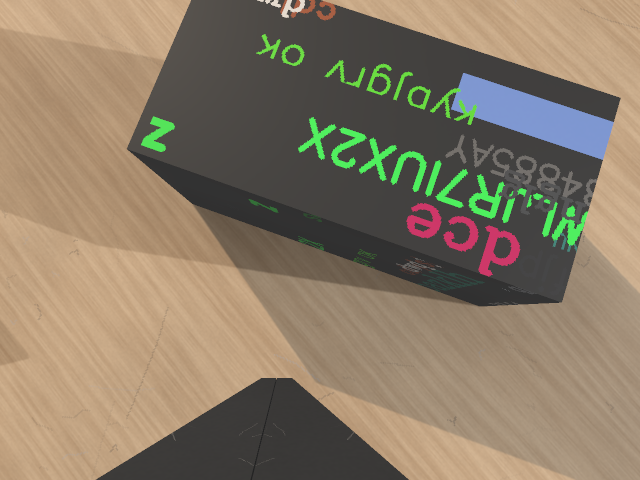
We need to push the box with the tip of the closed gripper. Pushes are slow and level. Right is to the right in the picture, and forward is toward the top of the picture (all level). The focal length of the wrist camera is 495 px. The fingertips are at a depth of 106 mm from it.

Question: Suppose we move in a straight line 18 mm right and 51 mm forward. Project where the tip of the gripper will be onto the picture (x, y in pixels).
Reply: [358, 169]

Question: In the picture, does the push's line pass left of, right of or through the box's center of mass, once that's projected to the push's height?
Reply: Through it

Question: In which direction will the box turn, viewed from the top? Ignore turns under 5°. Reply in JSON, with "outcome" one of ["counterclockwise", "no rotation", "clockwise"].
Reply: {"outcome": "no rotation"}

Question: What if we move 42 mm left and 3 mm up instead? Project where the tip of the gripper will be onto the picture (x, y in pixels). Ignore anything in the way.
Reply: [77, 400]

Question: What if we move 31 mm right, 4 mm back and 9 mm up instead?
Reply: [434, 431]

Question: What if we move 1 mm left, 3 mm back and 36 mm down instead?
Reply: [284, 388]

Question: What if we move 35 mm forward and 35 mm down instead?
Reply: [290, 255]

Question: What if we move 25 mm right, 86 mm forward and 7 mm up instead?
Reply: [390, 6]

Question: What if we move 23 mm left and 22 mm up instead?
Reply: [130, 419]

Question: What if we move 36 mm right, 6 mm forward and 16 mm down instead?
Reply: [431, 363]
